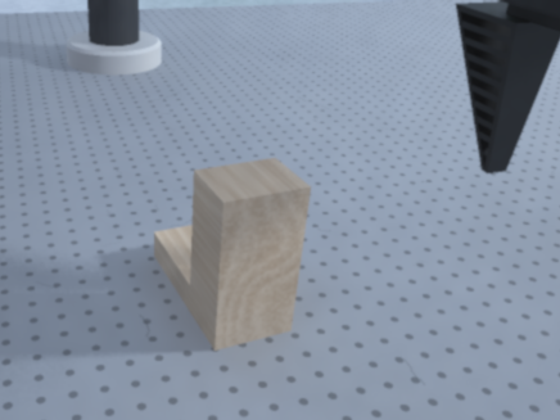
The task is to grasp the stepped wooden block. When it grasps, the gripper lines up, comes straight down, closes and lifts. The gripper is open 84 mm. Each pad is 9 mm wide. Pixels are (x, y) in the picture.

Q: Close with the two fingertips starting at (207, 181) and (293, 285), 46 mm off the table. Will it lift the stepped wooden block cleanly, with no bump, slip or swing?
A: Yes
